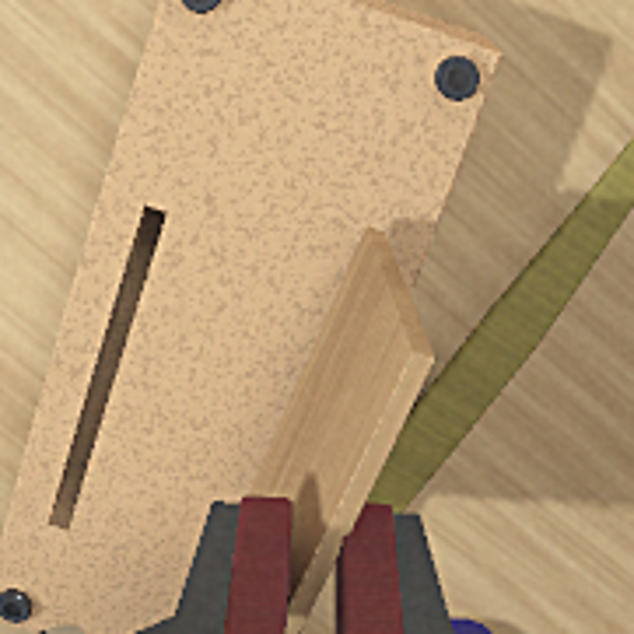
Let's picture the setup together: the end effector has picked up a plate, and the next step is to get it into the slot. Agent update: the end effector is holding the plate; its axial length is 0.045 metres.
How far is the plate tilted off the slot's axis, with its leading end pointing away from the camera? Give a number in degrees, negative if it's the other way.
-1

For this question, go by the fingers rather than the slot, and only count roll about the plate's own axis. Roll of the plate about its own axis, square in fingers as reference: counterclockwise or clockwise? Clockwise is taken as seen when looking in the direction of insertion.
clockwise

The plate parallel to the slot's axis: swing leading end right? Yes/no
yes

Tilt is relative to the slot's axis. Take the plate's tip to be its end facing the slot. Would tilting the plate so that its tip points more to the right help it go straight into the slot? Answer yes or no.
yes

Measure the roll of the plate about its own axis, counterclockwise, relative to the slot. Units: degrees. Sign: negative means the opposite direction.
-3

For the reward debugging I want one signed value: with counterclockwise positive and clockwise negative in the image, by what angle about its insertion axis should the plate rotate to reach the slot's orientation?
3°
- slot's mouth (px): (102, 379)
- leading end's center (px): (300, 397)
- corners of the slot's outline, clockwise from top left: (144, 205), (167, 212), (68, 531), (47, 524)
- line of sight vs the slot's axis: 27°
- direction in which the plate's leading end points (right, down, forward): [-0.07, -0.26, 0.96]
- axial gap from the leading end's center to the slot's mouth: 4 mm
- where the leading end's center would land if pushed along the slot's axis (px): (301, 387)
